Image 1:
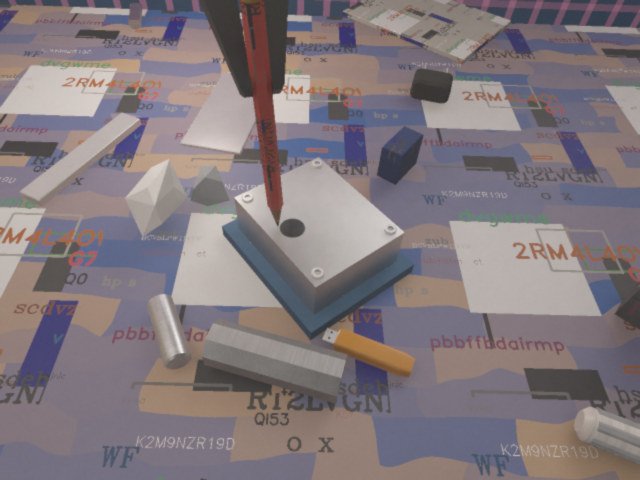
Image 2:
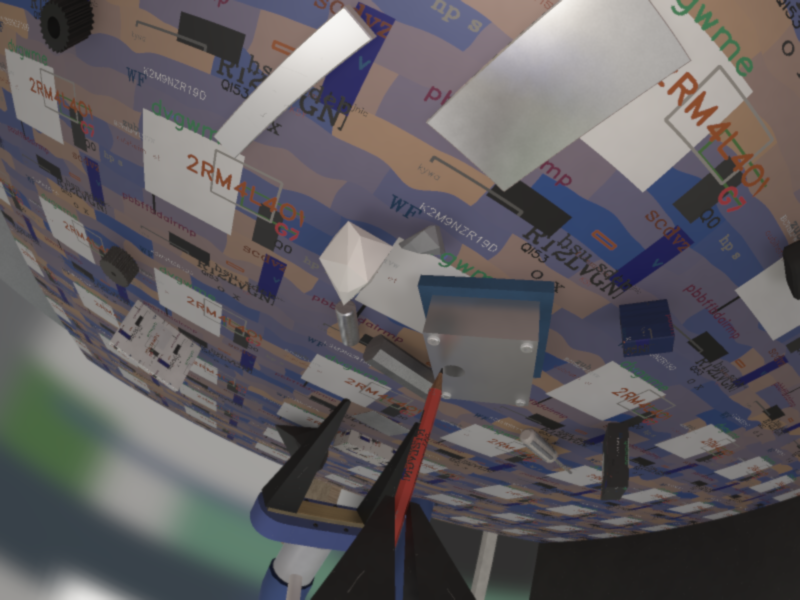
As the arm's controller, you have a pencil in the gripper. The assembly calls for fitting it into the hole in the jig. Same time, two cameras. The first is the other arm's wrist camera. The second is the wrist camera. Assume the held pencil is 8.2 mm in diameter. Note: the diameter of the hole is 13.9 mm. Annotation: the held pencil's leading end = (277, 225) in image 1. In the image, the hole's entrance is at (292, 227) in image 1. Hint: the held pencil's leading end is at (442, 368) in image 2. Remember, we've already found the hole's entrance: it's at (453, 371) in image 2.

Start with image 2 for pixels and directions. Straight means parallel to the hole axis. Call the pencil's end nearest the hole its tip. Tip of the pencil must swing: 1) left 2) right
1
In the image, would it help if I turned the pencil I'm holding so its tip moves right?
No
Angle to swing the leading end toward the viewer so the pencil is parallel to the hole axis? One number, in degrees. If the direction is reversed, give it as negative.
+0.9
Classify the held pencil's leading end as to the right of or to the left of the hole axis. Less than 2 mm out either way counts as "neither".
Left
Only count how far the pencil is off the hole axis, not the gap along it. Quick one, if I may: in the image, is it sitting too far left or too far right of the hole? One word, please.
left
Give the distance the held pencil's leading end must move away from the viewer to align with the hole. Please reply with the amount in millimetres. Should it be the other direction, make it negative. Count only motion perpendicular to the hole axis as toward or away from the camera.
+3
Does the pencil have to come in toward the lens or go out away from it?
out
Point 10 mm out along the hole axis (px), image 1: (292, 215)
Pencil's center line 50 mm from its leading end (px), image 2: (419, 445)
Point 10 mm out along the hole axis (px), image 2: (450, 385)
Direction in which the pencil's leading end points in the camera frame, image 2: [0.29, -0.73, 0.62]
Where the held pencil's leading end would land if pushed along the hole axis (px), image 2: (442, 366)
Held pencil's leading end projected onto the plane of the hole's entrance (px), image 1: (277, 227)
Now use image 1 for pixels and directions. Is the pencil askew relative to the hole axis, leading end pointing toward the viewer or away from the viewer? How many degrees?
Away, 0.3°
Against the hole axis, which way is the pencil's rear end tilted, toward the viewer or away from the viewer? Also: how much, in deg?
Toward, 0.3°
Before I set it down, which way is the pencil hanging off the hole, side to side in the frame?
Left
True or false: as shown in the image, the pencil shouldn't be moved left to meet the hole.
True
